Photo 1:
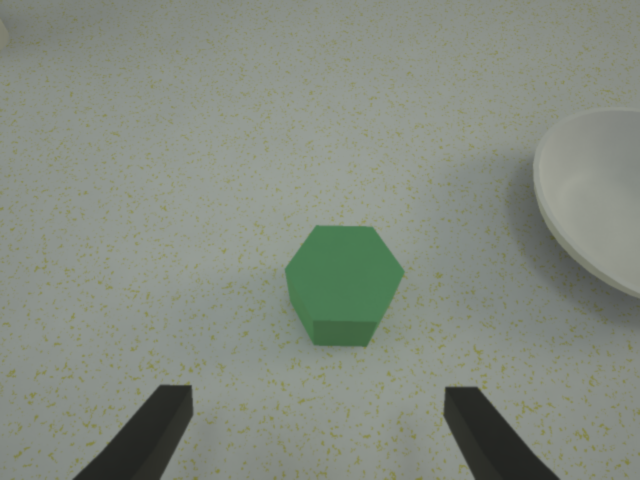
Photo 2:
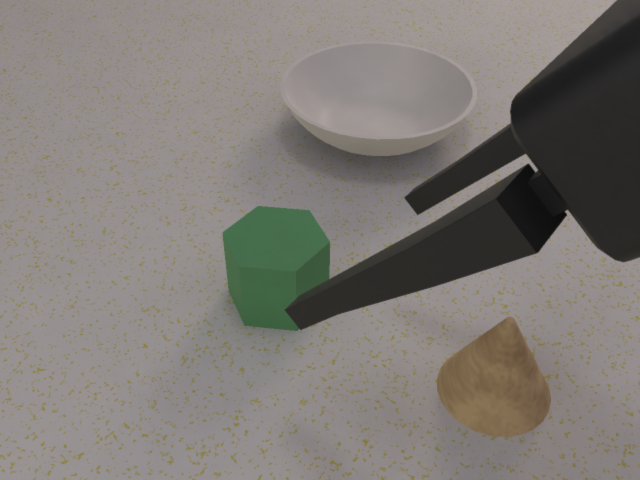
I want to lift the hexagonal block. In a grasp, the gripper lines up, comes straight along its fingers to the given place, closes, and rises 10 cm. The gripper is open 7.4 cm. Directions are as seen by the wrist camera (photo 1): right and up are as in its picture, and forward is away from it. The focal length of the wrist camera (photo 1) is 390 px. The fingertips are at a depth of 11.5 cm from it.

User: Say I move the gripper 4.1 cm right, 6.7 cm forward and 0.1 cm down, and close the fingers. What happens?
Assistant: A finger hits the hexagonal block on the way in.

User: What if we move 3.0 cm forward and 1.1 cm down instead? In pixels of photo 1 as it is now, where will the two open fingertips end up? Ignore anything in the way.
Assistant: [218, 396] and [418, 398]

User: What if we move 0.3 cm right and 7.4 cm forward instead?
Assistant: [249, 337] and [402, 338]

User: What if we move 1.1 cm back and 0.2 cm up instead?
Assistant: [178, 409] and [457, 410]

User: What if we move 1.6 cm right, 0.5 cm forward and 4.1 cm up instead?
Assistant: [251, 261] and [492, 263]

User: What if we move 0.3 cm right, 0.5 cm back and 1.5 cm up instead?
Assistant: [197, 355] and [459, 356]

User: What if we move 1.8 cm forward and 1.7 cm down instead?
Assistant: [209, 428] and [427, 429]
